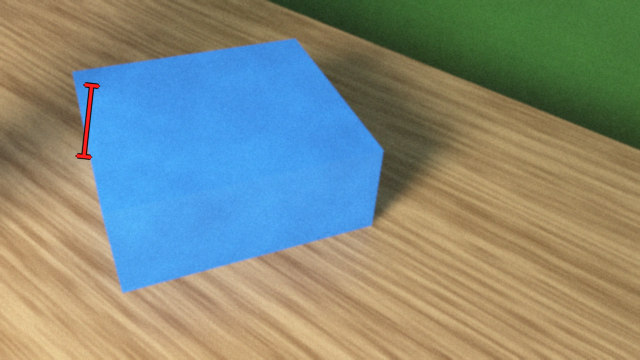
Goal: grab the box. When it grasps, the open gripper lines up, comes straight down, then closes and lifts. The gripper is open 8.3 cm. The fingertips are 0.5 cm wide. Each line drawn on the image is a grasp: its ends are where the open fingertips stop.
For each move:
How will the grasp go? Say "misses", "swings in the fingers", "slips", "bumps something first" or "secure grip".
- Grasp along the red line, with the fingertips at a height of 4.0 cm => slips
